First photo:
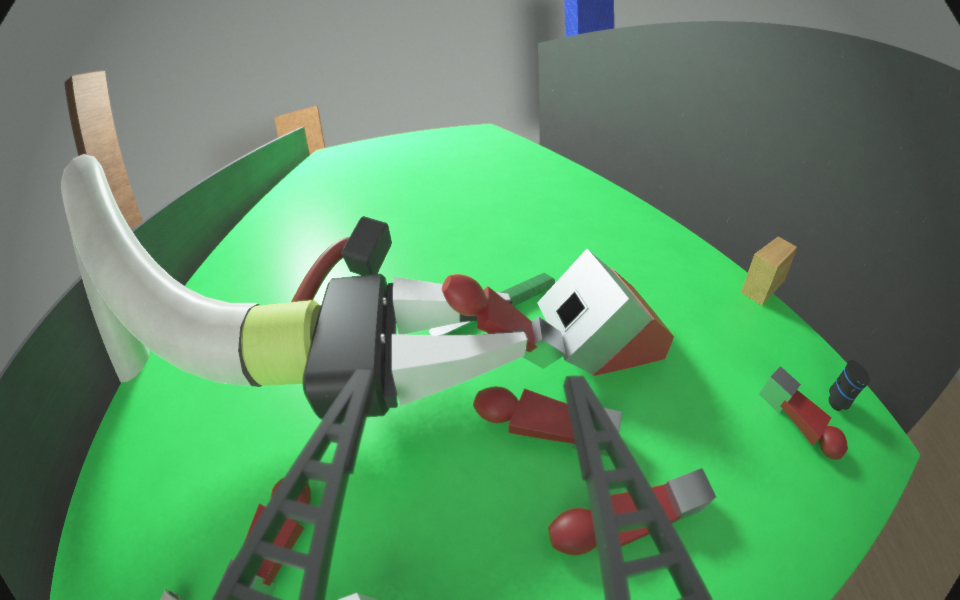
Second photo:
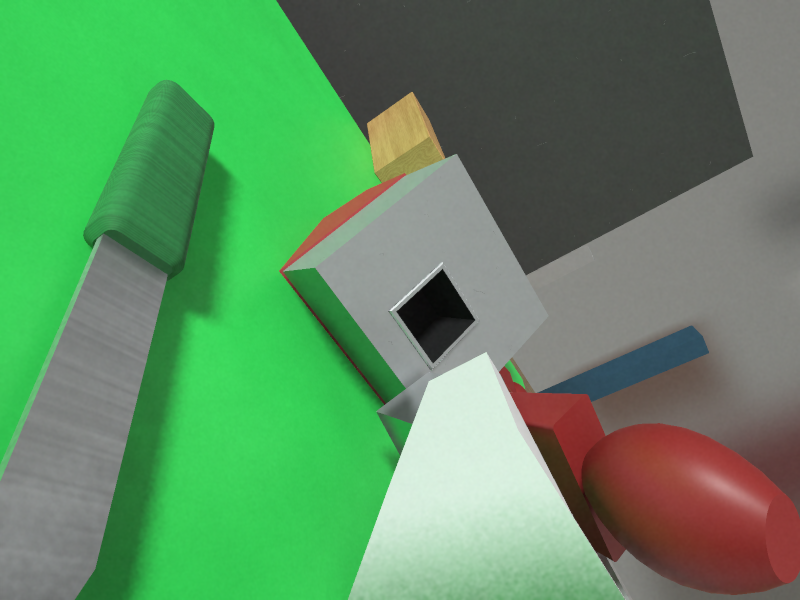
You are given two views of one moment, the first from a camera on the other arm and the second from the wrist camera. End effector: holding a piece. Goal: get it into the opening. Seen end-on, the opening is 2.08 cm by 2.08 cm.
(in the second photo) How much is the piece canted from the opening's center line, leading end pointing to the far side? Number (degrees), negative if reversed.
1
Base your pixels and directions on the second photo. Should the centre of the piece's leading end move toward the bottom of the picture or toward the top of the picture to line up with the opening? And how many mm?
Up, 31.8 mm
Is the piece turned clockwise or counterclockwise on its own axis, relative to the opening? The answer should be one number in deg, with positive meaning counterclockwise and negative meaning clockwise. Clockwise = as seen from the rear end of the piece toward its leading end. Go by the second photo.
-10
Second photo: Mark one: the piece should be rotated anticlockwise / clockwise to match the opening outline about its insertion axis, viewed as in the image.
anticlockwise
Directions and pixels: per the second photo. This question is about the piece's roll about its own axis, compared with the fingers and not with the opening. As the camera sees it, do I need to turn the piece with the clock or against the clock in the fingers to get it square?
against
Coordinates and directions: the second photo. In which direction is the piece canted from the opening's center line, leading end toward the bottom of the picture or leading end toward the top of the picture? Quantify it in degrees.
Down, 4°
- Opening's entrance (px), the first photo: x=570, y=309
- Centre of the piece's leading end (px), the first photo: x=553, y=350
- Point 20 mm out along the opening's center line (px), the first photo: x=551, y=297
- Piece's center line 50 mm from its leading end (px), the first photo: x=500, y=317
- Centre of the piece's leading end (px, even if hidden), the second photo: x=416, y=419
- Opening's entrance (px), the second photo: x=437, y=316
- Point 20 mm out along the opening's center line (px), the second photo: x=479, y=320
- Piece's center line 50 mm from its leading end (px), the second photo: x=542, y=459
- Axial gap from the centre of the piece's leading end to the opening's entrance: 1.2 mm
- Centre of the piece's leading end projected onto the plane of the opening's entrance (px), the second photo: x=414, y=418
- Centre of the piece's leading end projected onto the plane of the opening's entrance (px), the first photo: x=554, y=351
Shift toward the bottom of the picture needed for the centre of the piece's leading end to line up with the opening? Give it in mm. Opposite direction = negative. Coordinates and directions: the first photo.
-31.0
